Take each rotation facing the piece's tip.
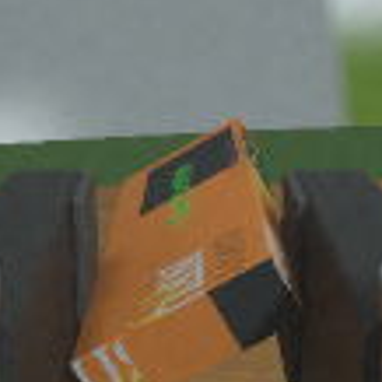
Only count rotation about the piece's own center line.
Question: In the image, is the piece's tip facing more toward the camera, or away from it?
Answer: away
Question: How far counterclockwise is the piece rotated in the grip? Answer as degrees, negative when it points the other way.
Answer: -30
